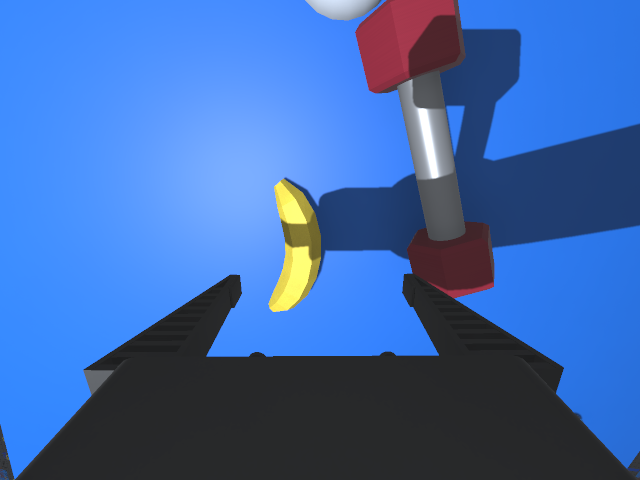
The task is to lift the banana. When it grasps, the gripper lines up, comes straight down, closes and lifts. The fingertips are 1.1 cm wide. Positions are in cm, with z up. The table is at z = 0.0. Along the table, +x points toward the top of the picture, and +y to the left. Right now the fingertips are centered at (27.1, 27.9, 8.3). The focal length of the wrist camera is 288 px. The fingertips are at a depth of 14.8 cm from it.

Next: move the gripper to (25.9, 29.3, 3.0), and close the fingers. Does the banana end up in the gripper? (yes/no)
no

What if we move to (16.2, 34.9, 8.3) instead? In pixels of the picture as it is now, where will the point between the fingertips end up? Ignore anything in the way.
(210, 437)

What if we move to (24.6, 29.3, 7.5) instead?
(297, 316)

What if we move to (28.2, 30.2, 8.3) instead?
(275, 262)

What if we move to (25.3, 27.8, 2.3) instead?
(321, 267)
